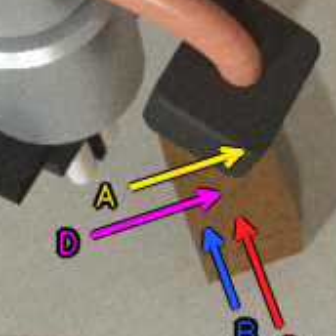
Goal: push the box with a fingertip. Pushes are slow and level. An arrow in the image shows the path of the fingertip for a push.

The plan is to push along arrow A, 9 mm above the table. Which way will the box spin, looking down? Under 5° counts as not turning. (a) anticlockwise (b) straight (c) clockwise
c

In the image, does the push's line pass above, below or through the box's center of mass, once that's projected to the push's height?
Above it

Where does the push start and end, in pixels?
From (131, 187) to (240, 152)
